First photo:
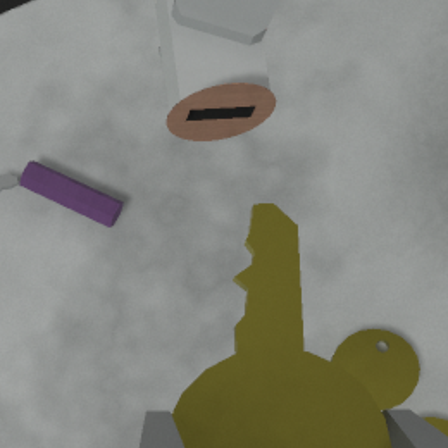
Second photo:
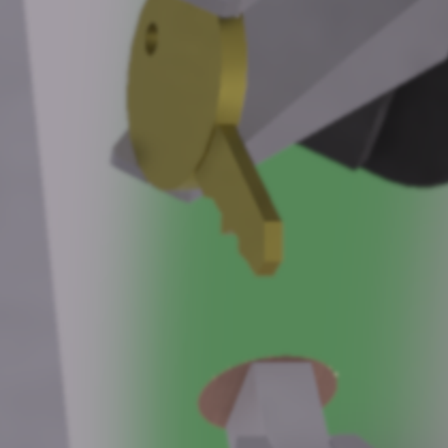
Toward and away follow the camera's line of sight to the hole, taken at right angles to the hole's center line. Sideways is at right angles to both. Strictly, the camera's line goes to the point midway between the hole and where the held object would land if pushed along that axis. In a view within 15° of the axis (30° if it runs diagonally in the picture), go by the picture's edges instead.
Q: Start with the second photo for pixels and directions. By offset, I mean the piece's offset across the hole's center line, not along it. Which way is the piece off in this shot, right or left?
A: It's off to the right.
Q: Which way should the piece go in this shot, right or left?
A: It should go left.
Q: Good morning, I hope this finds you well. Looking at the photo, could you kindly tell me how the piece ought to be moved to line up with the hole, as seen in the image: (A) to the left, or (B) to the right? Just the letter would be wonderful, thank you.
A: A
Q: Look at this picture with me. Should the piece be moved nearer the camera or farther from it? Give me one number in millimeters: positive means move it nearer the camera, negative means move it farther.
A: -1.9 mm
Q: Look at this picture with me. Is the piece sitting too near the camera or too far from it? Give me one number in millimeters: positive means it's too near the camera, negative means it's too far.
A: +1.9 mm
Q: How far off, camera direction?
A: 1.9 mm too close to the camera.
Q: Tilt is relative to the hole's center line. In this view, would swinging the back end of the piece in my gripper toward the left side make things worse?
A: Yes
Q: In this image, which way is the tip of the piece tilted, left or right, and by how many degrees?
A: Right, 9 degrees
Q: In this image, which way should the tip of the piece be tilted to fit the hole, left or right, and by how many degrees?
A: Left, 9 degrees
